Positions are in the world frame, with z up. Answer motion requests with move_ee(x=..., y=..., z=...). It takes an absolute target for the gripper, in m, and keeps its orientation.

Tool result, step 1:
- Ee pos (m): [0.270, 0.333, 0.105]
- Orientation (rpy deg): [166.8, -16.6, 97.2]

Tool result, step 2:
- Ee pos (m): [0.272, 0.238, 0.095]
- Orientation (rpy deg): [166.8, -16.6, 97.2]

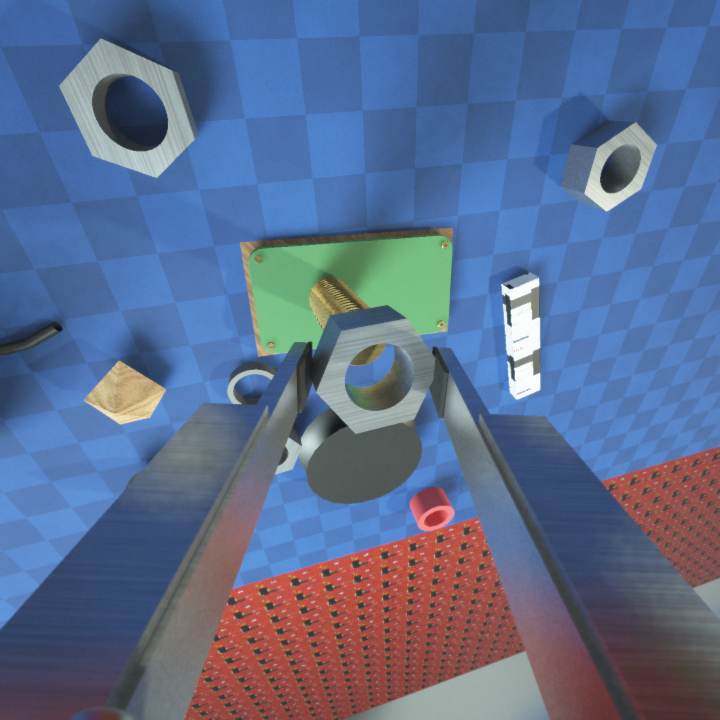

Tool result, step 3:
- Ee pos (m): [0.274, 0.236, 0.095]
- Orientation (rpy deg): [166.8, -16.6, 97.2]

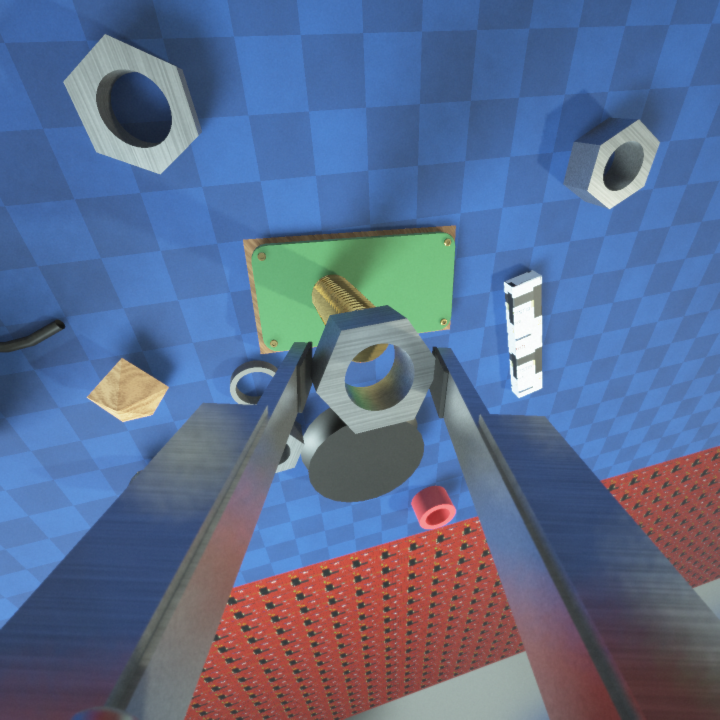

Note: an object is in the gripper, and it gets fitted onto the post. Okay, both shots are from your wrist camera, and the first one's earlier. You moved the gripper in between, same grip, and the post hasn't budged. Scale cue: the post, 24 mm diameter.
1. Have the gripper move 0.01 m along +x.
move_ee(x=0.284, y=0.236, z=0.095)
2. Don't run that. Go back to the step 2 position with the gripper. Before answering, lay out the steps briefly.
Now at [0.274, 0.236, 0.095]
Move by [-0.002, 0.002, 0.000]
x: 0.274 - 0.002 = 0.272
y: 0.236 + 0.002 = 0.238
z: 0.095 + 0.000 = 0.095
Answer: move_ee(x=0.272, y=0.238, z=0.095)
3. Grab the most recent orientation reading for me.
[166.8, -16.6, 97.2]
